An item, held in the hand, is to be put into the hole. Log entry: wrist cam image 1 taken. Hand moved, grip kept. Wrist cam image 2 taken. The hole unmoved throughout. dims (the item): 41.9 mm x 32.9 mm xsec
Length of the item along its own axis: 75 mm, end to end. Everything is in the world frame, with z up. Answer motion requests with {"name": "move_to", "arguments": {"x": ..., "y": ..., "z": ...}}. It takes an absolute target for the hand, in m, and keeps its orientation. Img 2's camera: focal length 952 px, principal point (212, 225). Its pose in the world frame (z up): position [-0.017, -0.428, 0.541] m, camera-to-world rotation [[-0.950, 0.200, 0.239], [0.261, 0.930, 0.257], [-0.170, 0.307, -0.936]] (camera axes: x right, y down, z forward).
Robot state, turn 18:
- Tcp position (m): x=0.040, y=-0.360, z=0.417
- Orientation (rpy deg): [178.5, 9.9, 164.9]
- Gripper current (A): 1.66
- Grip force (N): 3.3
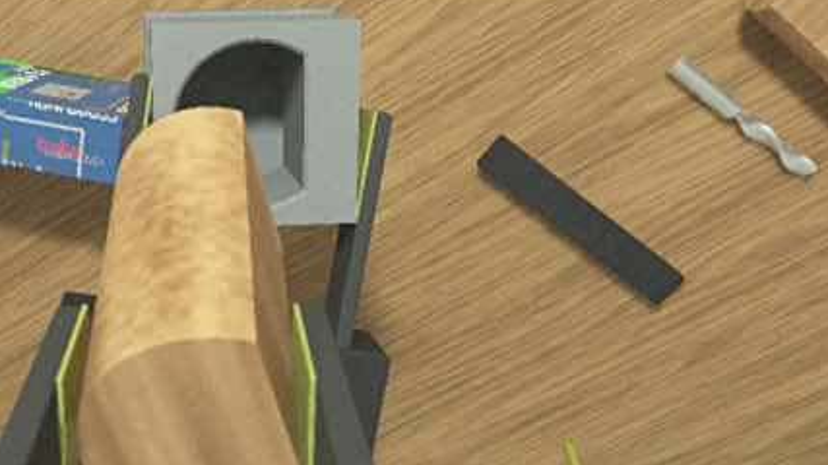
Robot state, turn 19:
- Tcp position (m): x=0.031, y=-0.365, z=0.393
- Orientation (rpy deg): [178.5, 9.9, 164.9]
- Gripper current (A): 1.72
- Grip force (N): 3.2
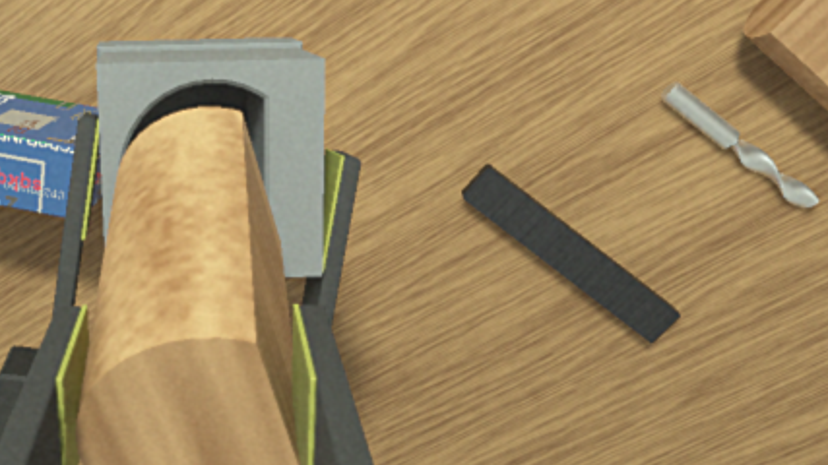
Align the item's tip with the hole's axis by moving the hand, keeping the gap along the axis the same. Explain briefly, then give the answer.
Now at x=0.031, y=-0.365, z=0.393
Move by x=-0.002, y=-0.001, z=-0.001
x: 0.031 - 0.002 = 0.029
y: -0.365 - 0.001 = -0.366
z: 0.393 - 0.001 = 0.392
Answer: {"name": "move_to", "arguments": {"x": 0.029, "y": -0.366, "z": 0.392}}
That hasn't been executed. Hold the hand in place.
{"name": "move_to", "arguments": {"x": 0.031, "y": -0.365, "z": 0.393}}
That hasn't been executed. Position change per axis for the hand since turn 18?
x=-0.009, y=-0.005, z=-0.024
